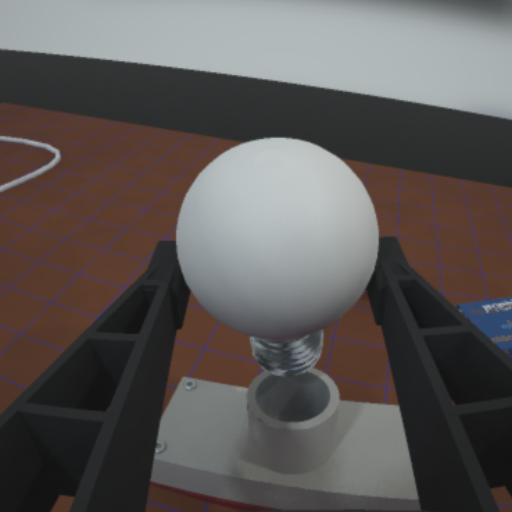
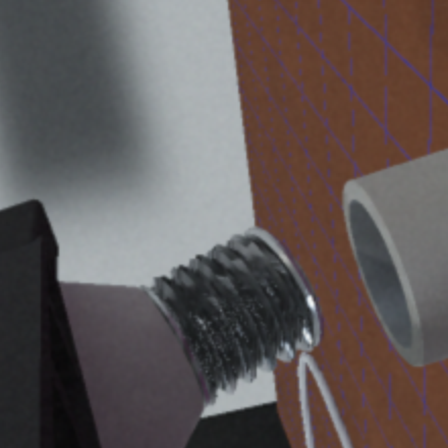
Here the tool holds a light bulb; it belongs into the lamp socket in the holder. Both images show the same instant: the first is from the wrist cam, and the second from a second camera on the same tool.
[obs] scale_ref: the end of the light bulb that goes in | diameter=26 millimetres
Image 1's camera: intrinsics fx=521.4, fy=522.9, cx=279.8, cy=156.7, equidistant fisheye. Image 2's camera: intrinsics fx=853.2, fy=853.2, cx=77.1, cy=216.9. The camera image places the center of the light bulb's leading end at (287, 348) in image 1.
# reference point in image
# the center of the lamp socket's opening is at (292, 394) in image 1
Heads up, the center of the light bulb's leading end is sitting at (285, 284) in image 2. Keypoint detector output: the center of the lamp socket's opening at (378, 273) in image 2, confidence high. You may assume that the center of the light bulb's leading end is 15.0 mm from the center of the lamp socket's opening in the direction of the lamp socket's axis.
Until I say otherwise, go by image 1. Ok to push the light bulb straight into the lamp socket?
No. Tilt the light bulb's tail end 2.4° to the right and 17.1° further from the camera, pivoting on its leading end. Shift the light bulb 1.8 mm to the right and 9.5 mm nearer to the camera. Then push it straight in.
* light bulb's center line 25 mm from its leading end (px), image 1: (284, 309)
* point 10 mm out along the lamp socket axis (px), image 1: (292, 375)
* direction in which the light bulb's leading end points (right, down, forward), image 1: [0.06, 0.79, 0.61]
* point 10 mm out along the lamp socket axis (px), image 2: (323, 290)
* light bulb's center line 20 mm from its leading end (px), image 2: (194, 333)
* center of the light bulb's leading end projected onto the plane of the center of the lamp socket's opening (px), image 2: (363, 259)
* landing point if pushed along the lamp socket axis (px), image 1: (287, 377)

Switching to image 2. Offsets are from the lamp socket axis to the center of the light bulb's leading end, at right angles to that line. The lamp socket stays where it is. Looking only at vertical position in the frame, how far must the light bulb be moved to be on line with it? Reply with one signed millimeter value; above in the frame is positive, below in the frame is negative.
-3.2 mm

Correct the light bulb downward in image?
Yes
